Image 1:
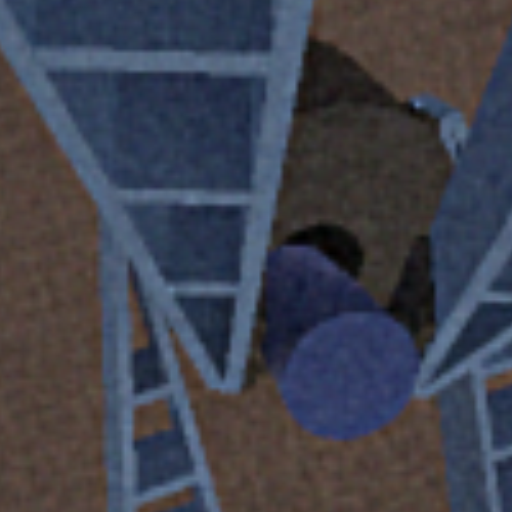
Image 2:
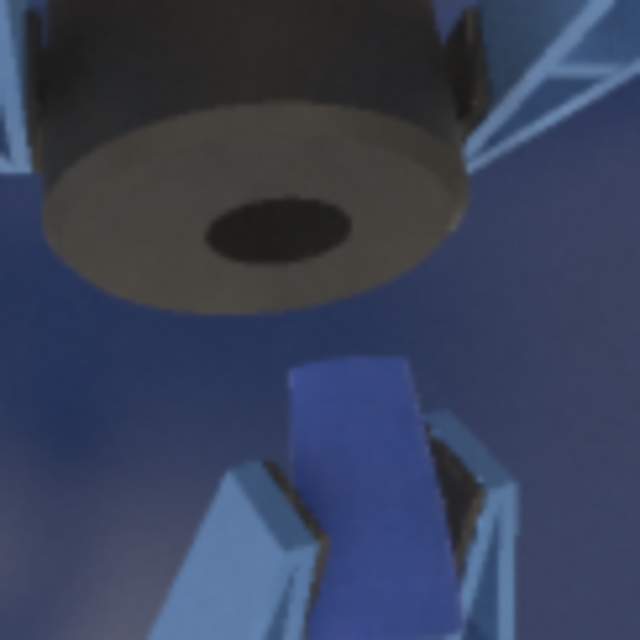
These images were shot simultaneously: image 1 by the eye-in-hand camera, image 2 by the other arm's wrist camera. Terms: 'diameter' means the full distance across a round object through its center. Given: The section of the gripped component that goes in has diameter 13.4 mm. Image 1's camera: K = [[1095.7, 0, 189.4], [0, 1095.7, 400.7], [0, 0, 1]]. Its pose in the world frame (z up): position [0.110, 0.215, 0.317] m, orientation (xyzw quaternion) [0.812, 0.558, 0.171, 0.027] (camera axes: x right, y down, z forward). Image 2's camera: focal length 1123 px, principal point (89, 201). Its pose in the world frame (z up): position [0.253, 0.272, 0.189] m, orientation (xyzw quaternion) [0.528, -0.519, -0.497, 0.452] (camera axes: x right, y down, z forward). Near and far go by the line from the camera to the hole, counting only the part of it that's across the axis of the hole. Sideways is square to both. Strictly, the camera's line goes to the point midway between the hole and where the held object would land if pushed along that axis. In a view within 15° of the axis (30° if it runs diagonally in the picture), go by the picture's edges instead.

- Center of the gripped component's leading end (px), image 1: (289, 289)
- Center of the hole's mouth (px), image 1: (313, 270)
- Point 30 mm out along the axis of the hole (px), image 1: (412, 407)
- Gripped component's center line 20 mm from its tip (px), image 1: (338, 359)
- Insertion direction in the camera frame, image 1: [-0.28, -0.60, 0.75]
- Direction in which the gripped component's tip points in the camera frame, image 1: [-0.18, -0.45, 0.87]
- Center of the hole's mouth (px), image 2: (278, 233)
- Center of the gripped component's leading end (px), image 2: (347, 365)
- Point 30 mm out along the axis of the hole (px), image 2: (312, 552)
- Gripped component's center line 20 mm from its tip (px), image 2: (378, 583)
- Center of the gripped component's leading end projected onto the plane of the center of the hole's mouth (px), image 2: (333, 263)
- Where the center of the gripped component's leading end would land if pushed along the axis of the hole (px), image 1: (259, 244)

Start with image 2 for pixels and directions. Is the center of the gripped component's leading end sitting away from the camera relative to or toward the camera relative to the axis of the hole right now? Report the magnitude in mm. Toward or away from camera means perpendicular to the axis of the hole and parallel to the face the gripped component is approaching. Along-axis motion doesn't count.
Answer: Away, 8.0 mm

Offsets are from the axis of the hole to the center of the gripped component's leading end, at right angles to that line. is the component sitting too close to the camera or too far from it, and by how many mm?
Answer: too far from the camera, 8.0 mm

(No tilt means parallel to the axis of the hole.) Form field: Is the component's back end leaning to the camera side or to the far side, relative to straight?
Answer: The back end leans 13° to the far side.

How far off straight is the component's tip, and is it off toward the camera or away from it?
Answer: 13°, toward the camera

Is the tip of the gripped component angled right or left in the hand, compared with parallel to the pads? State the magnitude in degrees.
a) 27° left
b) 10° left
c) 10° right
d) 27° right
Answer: c

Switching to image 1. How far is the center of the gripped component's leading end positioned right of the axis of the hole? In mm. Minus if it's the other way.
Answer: -3.8
